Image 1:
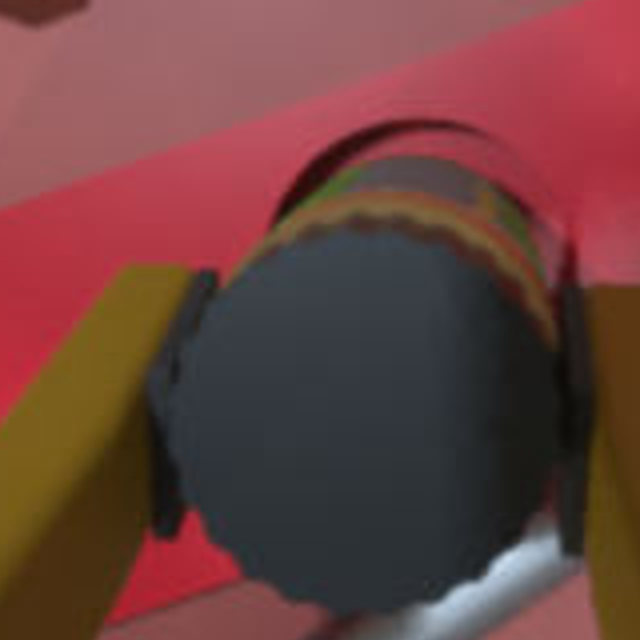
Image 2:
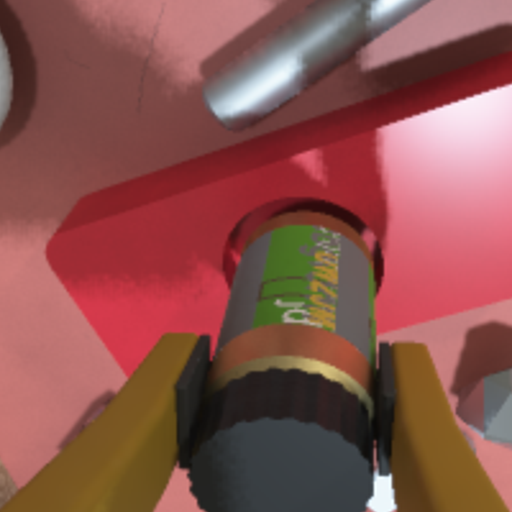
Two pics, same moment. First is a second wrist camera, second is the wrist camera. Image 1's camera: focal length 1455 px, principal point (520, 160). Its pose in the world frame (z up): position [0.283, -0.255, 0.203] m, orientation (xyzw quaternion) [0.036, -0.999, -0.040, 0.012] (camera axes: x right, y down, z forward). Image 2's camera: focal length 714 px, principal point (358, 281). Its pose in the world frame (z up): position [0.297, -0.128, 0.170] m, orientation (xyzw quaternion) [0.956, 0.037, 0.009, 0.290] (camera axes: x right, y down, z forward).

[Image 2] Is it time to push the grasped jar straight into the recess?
Yes. It's lined up and straight, so push it straight in.
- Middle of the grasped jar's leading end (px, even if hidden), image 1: (412, 283)
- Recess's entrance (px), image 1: (420, 276)
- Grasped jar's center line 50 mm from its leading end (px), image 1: (382, 372)
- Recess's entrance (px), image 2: (303, 269)
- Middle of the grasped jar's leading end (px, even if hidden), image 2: (307, 266)
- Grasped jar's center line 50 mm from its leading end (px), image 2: (290, 408)
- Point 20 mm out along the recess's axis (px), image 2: (297, 317)
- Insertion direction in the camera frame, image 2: [0.00, -0.55, 0.83]
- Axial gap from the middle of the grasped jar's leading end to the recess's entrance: 0.1 mm
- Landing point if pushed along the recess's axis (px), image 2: (307, 266)
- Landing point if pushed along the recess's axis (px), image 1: (412, 283)

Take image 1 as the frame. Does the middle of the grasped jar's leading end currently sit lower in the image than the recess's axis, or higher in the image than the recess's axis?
Lower
